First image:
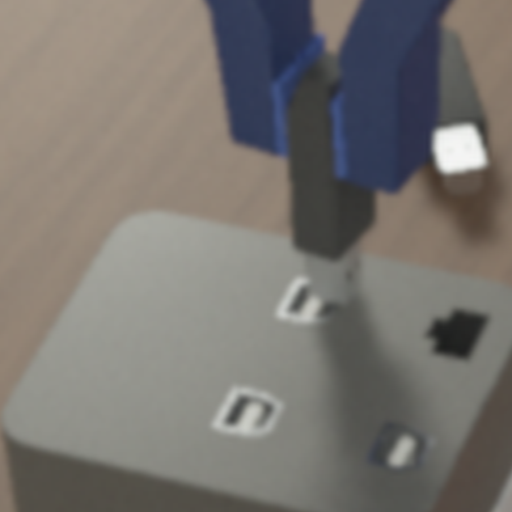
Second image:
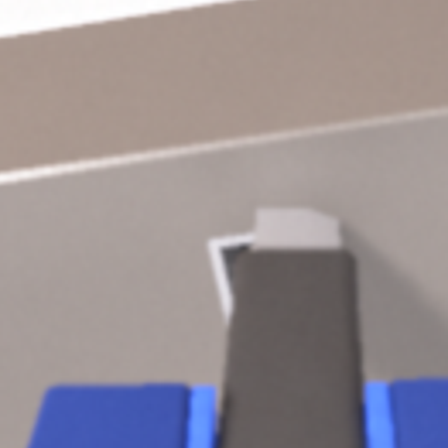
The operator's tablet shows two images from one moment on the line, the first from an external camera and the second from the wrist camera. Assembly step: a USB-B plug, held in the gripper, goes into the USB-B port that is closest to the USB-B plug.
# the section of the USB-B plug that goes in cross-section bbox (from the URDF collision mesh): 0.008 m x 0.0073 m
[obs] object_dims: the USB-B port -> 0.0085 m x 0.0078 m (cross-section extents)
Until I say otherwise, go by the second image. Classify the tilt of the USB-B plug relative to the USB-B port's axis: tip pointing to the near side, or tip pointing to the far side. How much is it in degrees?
5° to the far side
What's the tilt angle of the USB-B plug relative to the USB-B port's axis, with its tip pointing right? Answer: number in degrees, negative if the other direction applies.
1
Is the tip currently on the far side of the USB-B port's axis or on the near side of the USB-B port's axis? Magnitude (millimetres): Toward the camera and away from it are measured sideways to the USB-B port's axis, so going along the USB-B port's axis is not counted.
4 mm to the near side
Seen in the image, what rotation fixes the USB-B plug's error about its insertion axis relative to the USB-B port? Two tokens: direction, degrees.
anticlockwise 9
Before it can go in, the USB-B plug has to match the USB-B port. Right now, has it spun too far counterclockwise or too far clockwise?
clockwise
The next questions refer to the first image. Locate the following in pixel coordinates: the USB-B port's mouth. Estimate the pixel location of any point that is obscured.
(312, 302)
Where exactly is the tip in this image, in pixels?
(336, 290)
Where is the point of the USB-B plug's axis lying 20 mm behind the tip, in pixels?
(333, 198)
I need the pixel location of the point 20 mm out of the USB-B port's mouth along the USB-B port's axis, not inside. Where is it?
(305, 216)
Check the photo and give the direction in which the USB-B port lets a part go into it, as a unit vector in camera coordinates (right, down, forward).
[0.11, 0.69, 0.71]
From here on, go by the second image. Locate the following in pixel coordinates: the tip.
(298, 246)
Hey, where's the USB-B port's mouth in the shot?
(269, 277)
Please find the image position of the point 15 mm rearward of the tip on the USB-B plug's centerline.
(296, 343)
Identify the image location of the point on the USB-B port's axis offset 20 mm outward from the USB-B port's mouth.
(268, 435)
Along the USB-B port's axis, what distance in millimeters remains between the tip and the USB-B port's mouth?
1 mm
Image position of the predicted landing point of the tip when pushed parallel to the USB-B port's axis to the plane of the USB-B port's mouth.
(298, 242)
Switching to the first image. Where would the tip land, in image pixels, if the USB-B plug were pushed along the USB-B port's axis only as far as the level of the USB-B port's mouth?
(336, 293)
